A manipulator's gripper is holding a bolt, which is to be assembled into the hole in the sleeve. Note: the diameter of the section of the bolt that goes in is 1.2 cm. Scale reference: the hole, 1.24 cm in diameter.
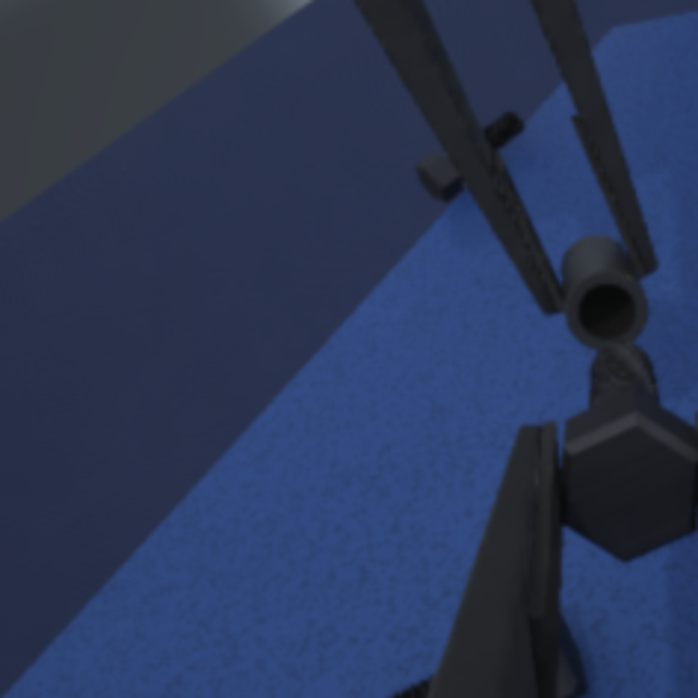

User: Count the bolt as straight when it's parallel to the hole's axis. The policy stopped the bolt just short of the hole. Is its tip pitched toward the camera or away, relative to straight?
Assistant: Its tip is pitched away from the camera.
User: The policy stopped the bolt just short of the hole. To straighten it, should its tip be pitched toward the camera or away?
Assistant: Its tip should be pitched toward the camera.
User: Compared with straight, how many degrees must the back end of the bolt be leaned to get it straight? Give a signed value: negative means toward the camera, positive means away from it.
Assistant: +3°
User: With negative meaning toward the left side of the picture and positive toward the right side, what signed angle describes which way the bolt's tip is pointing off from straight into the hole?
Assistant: +3°
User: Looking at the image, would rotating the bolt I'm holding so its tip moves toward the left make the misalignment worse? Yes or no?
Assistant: No
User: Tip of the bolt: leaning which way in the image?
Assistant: Right
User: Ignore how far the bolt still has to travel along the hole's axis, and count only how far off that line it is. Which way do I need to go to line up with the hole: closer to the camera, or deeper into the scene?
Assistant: Closer to the camera.
